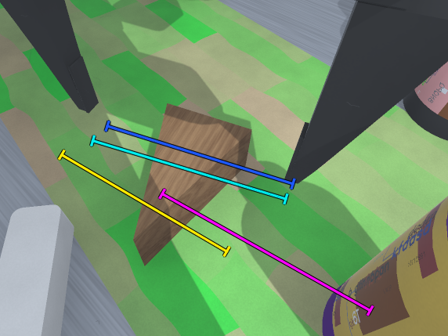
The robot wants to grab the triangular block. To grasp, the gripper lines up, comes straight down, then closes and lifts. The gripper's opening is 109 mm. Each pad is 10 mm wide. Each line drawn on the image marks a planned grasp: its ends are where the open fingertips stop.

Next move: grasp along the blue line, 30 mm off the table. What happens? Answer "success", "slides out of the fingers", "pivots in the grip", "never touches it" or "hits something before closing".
success
